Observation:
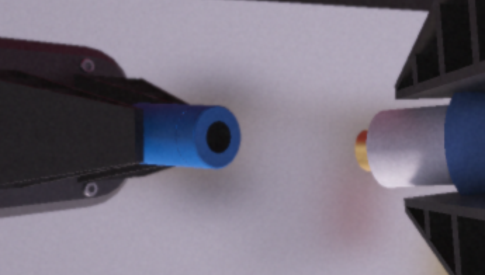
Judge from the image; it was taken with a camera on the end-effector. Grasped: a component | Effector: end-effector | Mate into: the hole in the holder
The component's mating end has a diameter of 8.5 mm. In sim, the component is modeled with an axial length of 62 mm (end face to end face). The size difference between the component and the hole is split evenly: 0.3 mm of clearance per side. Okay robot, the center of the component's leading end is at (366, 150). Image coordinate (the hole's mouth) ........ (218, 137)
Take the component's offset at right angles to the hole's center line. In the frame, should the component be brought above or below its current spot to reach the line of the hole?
Above
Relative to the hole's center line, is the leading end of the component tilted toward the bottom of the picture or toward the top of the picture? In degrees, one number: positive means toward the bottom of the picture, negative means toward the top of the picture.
6
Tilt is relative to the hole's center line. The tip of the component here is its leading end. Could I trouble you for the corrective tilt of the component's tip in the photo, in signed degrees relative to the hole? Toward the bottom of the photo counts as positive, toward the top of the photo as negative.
-6°
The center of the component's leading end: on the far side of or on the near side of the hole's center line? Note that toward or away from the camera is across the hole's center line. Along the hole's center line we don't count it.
near side
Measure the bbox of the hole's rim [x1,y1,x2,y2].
[206, 121, 230, 153]
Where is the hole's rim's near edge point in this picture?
(206, 136)
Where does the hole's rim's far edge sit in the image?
(230, 137)
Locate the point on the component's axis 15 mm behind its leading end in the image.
(430, 146)
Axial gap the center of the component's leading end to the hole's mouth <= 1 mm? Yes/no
no
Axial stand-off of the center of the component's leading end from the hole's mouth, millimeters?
63 mm
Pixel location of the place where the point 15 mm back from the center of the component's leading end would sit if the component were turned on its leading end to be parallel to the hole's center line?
(431, 153)
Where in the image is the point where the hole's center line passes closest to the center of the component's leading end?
(422, 147)
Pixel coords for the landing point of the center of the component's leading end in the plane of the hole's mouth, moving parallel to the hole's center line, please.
(143, 137)
